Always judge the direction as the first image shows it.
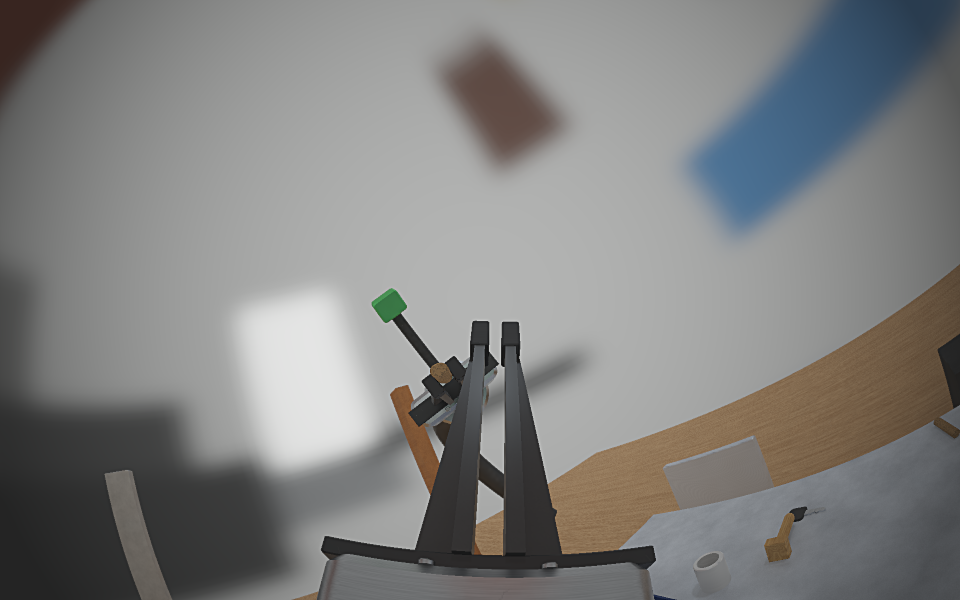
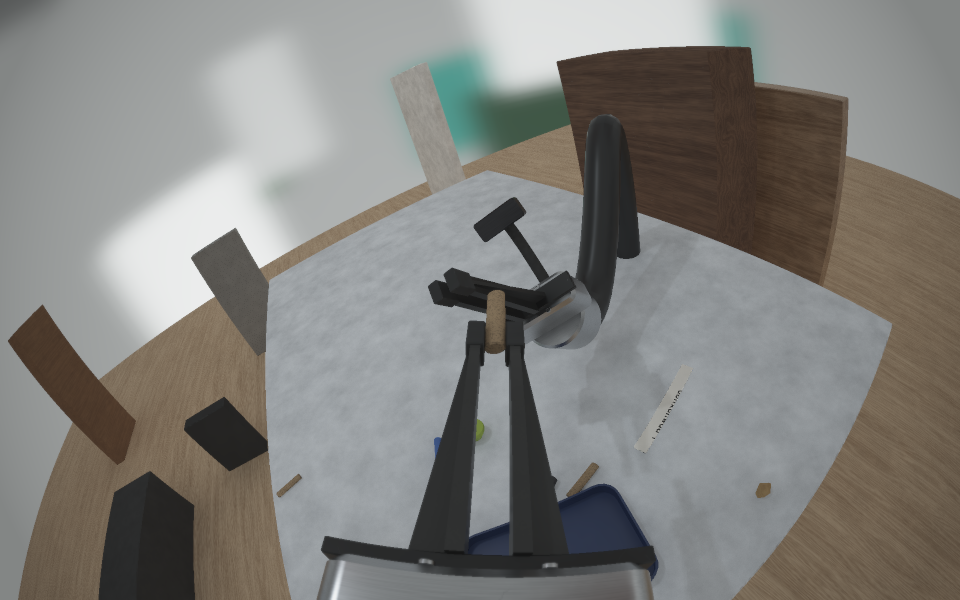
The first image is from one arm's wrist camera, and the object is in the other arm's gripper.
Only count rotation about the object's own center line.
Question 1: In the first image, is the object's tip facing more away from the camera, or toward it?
Toward

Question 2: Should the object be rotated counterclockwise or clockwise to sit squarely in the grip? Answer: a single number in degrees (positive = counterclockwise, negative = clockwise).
+15.7
